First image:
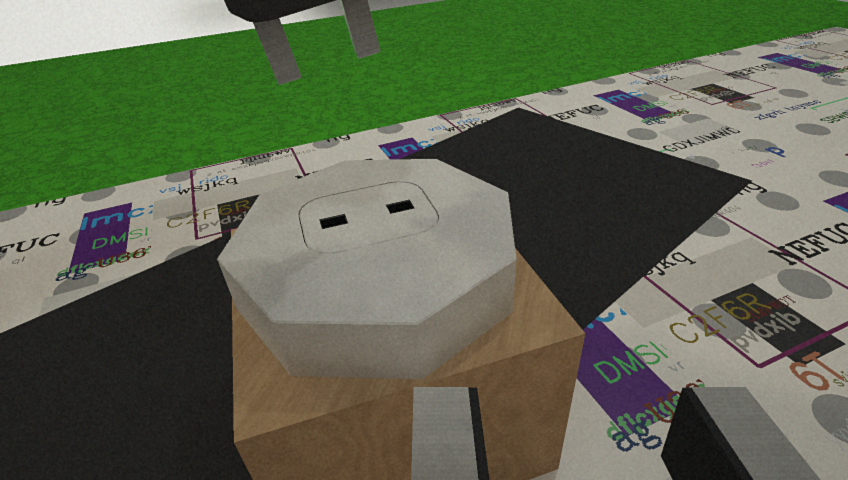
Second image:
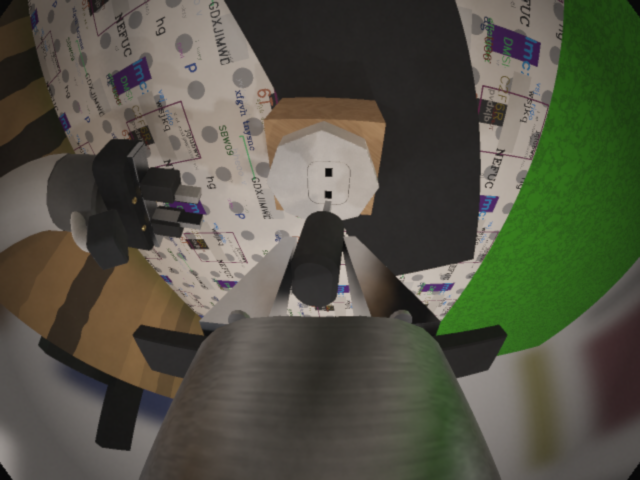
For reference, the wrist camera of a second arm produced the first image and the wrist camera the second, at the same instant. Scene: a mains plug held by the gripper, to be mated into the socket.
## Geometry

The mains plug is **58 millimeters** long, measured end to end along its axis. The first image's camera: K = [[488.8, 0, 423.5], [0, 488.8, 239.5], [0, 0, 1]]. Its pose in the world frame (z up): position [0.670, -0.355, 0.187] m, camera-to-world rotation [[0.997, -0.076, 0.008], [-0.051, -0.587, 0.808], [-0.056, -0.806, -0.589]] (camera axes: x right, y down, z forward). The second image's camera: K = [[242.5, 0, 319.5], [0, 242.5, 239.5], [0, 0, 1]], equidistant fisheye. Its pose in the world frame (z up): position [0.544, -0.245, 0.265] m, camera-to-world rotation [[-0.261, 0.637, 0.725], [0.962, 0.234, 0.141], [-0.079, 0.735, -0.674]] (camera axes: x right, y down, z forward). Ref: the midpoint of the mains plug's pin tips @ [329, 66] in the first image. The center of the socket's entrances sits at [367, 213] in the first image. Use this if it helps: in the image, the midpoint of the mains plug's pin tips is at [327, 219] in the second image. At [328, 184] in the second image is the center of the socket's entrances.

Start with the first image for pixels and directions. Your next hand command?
Swing the mains plug's tail end 9° right and 5° away from the camera, pivoting on its tip. Move the mains plug 4 mm right and 1 mm towards the camera. Then slide it straight in.

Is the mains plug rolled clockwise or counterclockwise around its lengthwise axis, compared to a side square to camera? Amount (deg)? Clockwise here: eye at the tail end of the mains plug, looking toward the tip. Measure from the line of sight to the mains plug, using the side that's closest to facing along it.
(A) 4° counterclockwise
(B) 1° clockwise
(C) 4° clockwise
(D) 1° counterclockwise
A

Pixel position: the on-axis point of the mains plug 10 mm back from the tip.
[316, 28]

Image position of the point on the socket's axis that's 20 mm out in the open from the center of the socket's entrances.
[359, 157]

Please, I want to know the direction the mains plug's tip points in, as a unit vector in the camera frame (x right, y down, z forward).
[0.19, 0.72, 0.67]

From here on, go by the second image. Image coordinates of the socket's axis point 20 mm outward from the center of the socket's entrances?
[327, 199]

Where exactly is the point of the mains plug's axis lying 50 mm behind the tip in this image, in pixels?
[316, 274]

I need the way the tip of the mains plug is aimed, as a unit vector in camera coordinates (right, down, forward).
[0.14, -0.61, 0.78]

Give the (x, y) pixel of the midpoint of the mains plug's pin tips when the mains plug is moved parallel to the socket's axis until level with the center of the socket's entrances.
[331, 180]

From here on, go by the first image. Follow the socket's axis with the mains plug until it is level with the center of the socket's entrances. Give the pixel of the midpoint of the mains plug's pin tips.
[354, 213]

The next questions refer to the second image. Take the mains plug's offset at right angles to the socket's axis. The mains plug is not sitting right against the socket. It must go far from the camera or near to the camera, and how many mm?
Far from the camera, by 4 mm.

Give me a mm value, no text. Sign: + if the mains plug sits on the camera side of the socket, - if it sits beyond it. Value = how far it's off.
4
